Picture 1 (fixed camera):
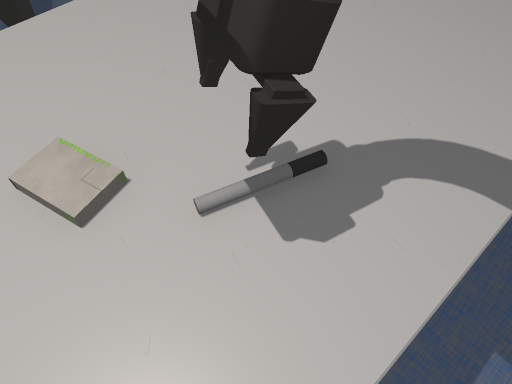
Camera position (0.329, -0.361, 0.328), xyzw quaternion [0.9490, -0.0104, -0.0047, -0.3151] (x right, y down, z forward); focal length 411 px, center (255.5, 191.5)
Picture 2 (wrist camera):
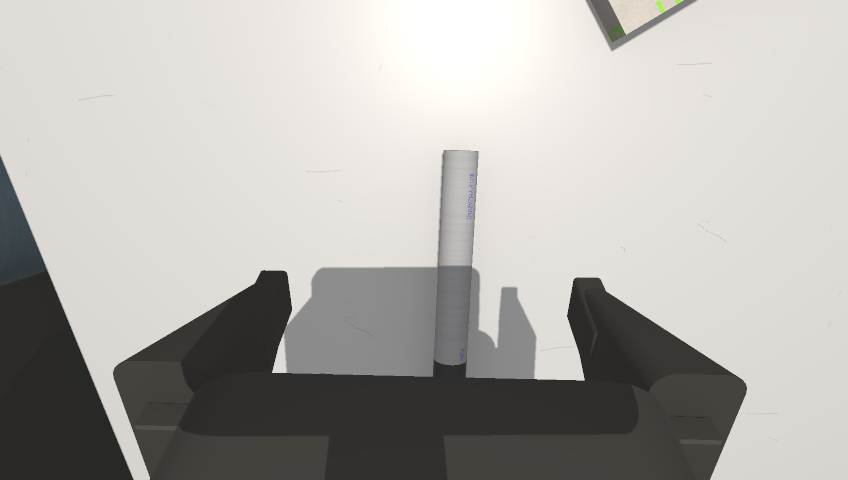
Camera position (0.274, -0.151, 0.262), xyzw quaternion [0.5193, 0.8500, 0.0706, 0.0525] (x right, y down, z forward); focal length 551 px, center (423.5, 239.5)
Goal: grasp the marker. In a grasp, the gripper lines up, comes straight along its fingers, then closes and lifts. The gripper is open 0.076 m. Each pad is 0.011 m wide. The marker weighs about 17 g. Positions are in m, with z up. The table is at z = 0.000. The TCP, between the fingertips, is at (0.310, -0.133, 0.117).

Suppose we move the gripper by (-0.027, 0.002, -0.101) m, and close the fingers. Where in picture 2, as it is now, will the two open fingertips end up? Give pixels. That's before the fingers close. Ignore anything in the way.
(377, 180) and (549, 183)

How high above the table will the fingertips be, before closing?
0.016 m

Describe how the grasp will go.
It slips out as the fingers close.
